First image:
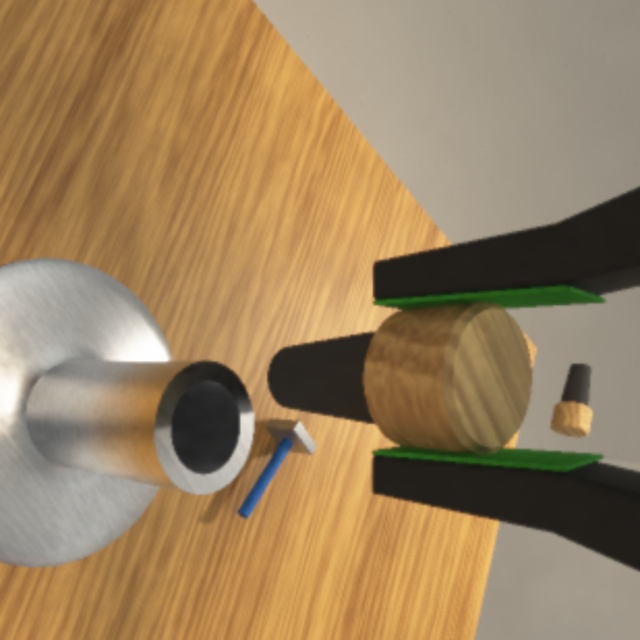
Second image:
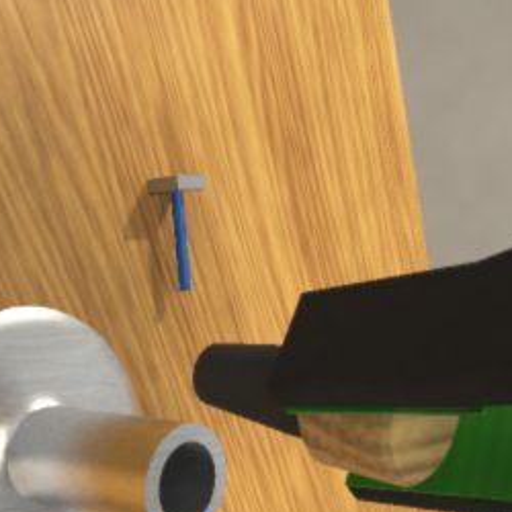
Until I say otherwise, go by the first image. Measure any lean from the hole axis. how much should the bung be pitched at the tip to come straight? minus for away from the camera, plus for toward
+7°

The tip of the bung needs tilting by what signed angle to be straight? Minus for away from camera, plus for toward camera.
+7°

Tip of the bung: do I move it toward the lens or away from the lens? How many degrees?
Toward the lens, 7°

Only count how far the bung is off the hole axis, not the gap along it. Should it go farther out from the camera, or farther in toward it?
Farther in toward the camera, 18 mm.

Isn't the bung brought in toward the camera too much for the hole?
No

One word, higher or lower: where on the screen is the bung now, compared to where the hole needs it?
higher

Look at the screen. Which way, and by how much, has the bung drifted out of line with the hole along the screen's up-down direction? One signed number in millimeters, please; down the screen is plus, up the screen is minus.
-9 mm

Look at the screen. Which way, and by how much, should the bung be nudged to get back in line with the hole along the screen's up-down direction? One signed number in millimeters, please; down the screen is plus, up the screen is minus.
+9 mm
